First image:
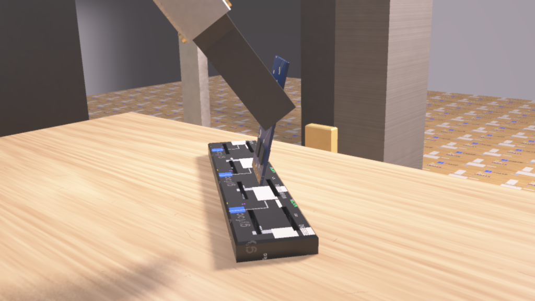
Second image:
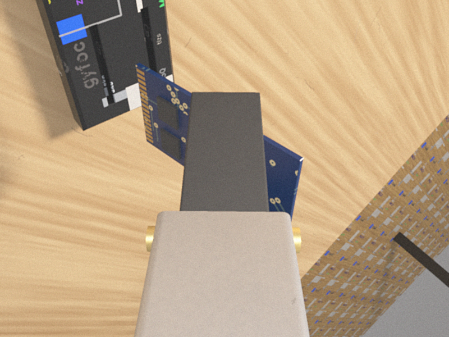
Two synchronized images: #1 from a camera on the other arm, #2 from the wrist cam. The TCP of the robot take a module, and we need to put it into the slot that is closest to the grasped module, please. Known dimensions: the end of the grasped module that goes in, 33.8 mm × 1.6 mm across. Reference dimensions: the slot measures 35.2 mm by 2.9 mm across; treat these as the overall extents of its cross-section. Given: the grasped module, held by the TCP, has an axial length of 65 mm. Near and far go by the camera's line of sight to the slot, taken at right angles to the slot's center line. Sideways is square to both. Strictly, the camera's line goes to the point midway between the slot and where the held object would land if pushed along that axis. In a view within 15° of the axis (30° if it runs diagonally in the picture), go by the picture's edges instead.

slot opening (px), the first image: (254, 221)
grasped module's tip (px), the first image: (256, 175)
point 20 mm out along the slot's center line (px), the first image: (253, 187)
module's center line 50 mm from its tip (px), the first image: (275, 86)
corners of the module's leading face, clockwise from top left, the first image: (251, 165), (254, 165), (262, 185), (259, 185)
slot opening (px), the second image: (103, 67)
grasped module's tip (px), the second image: (142, 104)
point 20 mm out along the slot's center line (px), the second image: (127, 94)
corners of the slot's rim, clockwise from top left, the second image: (89, 27), (96, 24), (115, 102), (108, 105)
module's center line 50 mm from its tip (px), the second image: (254, 175)
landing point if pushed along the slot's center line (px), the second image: (108, 67)
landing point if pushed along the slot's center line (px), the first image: (257, 221)
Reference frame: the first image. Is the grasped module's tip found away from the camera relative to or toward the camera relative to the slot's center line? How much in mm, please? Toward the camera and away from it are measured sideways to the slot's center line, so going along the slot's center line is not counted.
toward, 0.4 mm
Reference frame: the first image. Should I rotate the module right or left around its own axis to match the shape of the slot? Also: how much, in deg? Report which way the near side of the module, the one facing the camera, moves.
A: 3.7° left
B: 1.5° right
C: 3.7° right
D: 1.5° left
B
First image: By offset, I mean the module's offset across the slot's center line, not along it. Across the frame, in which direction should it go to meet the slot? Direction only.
left
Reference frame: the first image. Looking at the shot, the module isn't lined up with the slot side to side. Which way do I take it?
Left
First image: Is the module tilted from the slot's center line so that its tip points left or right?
left
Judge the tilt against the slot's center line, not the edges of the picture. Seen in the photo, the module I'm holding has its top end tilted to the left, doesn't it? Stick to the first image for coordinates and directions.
No
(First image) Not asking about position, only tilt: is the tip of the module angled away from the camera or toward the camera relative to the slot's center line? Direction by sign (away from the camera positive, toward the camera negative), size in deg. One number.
-0.8
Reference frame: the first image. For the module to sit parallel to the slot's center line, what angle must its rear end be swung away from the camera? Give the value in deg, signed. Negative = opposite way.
-0.8
